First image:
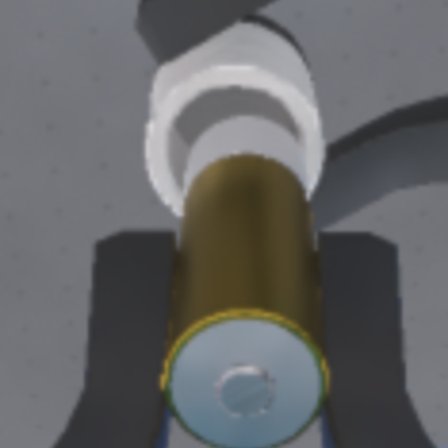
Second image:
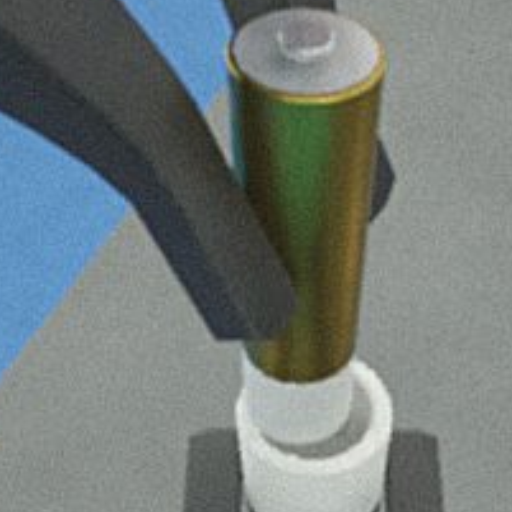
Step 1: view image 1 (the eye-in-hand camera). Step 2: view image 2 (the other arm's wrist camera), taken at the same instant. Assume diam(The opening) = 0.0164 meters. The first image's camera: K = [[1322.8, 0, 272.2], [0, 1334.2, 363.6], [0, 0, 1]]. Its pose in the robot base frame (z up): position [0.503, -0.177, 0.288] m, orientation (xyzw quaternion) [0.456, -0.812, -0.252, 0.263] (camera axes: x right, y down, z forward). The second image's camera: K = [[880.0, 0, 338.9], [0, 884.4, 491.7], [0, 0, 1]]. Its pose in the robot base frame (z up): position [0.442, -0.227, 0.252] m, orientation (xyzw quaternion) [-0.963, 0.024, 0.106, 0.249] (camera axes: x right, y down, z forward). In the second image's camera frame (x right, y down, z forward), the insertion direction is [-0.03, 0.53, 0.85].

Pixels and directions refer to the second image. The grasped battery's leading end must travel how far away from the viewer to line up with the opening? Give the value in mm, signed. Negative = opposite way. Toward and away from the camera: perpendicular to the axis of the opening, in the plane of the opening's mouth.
0.3
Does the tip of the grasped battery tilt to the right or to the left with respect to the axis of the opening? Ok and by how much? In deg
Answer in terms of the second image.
left, 2 degrees
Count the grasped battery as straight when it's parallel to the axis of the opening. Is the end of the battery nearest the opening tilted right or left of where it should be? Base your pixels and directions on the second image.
left
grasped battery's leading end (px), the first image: [246, 173]
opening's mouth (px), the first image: [234, 153]
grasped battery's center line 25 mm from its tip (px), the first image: [246, 262]
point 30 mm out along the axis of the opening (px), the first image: [238, 265]
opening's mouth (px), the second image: [314, 408]
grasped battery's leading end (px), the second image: [297, 402]
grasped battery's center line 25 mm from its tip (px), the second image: [301, 263]
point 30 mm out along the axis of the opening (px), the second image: [315, 240]
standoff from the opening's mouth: 1.7 mm
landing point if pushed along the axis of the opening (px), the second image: [298, 409]
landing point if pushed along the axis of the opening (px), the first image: [246, 167]
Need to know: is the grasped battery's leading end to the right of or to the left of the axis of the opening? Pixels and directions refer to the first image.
right
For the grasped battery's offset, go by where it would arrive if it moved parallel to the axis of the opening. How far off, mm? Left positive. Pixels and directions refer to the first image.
-1.3 mm
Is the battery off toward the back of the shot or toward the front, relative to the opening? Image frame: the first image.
Toward the back
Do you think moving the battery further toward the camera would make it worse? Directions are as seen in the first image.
No
